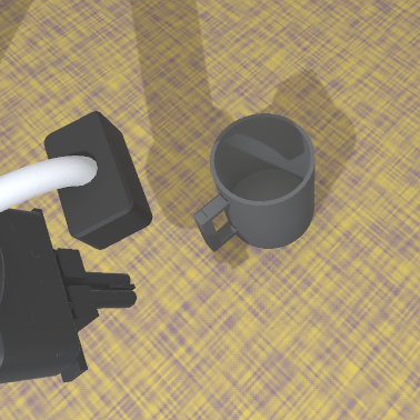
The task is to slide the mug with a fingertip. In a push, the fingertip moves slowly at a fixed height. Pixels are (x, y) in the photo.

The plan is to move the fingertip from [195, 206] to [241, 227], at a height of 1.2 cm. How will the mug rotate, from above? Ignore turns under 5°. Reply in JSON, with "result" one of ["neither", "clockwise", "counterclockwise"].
{"result": "counterclockwise"}
